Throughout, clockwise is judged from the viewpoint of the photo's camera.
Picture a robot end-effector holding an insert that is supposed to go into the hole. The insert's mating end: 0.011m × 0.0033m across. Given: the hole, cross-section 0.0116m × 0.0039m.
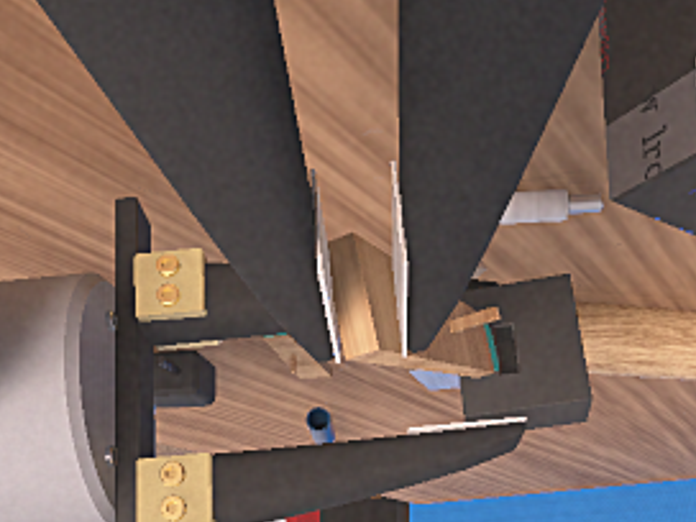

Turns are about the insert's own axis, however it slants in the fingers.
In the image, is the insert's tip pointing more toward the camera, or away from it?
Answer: Away
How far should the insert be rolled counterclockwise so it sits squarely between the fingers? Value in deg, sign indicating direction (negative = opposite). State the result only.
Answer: -7
